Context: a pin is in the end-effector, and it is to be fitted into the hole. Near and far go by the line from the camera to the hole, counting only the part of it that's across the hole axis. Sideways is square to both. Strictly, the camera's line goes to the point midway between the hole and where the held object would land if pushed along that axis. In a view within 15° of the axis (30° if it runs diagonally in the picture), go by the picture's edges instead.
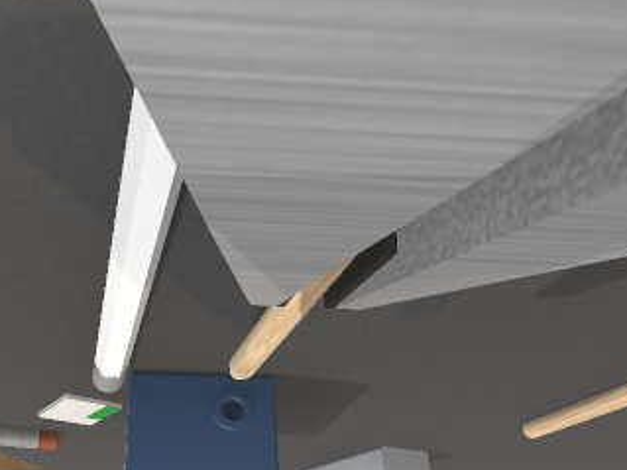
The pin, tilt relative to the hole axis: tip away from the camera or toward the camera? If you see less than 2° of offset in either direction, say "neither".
Toward
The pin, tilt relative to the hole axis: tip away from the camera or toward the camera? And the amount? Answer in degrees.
Toward, 3°
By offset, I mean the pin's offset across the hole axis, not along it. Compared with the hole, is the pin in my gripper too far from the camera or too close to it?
It's too close to the camera.
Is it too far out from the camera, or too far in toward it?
Too far in toward the camera, 2.5 mm.
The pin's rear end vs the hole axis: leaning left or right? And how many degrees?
Right, 6°
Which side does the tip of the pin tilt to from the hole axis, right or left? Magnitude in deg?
Left, 6°
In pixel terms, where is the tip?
[238, 371]
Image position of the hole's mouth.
[232, 409]
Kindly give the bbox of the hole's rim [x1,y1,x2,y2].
[222, 398, 243, 420]
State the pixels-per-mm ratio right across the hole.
3.1
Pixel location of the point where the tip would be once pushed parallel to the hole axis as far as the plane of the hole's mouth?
[219, 410]
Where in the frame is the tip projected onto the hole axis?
[254, 370]
